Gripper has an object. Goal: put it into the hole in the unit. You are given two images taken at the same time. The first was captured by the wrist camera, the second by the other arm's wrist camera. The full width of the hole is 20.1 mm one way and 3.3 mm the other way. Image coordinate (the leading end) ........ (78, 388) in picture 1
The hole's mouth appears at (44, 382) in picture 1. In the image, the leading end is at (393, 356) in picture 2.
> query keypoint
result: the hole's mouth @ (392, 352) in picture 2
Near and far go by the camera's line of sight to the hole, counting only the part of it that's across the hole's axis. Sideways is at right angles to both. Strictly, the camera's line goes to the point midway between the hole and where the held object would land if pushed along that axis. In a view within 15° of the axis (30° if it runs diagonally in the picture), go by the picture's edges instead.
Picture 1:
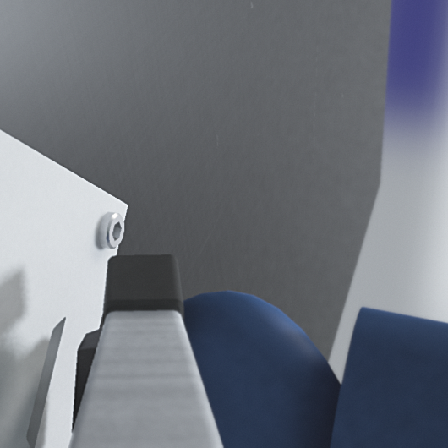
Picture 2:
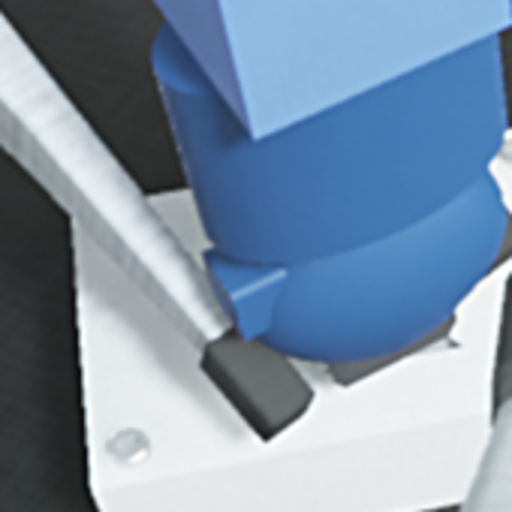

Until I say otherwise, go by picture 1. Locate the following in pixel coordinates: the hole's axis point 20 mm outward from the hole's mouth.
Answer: (168, 417)
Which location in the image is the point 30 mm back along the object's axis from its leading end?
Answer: (271, 442)
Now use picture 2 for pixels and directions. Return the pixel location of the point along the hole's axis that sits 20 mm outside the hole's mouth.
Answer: (375, 263)
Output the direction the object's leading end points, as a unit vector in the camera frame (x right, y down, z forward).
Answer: [0.01, 0.61, 0.79]
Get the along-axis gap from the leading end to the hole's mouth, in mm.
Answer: 4 mm
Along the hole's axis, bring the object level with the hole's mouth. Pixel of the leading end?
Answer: (397, 372)
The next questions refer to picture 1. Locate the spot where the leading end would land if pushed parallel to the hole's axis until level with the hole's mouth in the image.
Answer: (57, 382)
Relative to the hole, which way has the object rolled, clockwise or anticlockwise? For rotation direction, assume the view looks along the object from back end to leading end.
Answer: Anticlockwise
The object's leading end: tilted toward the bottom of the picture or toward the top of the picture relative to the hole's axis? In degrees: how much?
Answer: Down, 0.1 deg
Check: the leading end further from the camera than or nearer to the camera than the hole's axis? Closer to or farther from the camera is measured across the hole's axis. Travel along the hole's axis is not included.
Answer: Further
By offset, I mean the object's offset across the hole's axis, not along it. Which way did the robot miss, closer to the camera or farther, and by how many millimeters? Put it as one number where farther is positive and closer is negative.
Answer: +4 mm
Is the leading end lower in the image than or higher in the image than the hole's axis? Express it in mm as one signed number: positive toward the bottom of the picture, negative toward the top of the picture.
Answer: 0
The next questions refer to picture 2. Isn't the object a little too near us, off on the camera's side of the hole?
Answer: Yes
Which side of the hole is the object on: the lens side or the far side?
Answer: the lens side
